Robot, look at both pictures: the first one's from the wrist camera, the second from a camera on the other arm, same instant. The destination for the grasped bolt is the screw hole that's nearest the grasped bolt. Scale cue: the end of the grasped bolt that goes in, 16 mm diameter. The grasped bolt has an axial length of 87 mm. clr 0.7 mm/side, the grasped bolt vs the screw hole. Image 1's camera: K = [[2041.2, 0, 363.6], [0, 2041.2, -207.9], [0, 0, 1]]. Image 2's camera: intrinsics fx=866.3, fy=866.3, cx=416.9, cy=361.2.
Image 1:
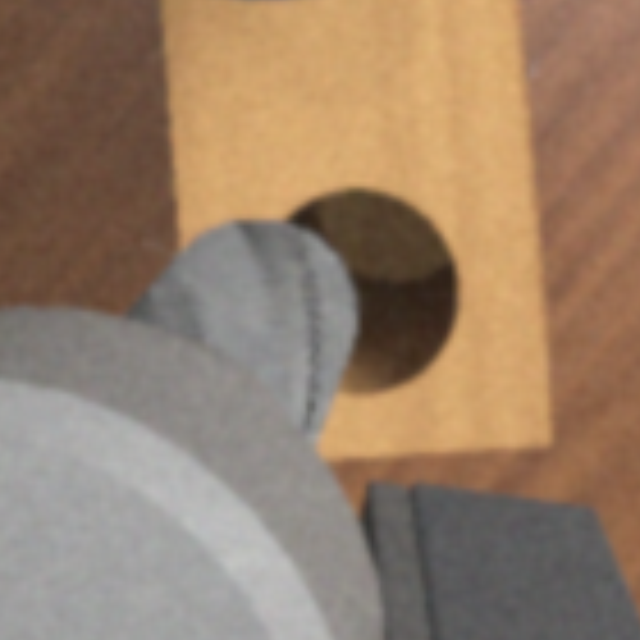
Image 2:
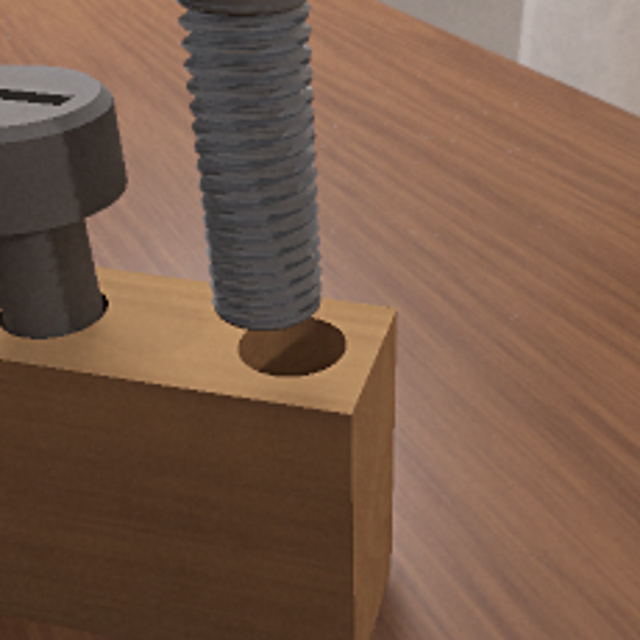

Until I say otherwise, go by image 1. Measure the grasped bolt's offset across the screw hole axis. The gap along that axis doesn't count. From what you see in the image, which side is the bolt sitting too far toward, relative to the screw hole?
The left
